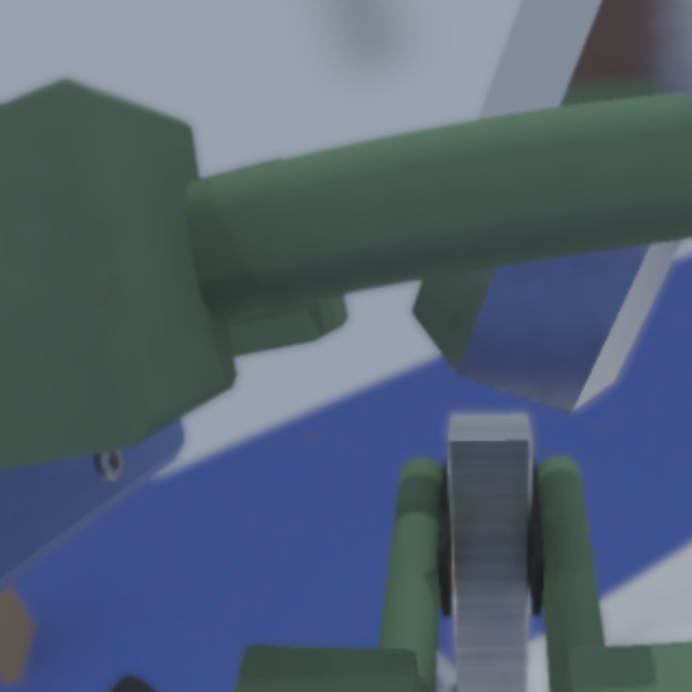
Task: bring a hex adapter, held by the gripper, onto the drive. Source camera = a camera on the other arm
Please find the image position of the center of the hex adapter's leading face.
x=513, y=349
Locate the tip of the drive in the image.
x=489, y=426
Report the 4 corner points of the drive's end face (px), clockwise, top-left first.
x=450, y=413, x=528, y=412, x=532, y=440, x=446, y=441
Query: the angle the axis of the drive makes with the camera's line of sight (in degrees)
71°
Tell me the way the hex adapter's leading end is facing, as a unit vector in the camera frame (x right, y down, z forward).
[-0.33, 0.81, 0.49]
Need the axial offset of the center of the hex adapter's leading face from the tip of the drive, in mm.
12.6 mm
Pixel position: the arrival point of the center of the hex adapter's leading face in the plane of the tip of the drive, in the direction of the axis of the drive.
x=514, y=477
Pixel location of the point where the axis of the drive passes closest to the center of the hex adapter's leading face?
x=488, y=318
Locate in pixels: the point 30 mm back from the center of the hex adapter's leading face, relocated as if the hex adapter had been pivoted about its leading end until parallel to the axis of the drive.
x=510, y=18
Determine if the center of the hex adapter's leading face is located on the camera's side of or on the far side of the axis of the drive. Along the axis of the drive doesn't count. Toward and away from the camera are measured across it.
Camera's side
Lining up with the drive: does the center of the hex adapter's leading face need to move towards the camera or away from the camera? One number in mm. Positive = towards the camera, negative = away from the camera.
-15.0
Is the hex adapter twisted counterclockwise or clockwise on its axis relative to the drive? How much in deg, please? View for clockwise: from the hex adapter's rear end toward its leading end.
0°
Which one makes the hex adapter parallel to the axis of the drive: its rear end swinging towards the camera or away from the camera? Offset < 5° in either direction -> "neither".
Away
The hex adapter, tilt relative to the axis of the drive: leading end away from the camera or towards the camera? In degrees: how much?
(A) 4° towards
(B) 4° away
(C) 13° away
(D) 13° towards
C
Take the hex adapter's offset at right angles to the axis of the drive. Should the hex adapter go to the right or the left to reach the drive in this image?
The left
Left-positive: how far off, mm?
-2.6 mm
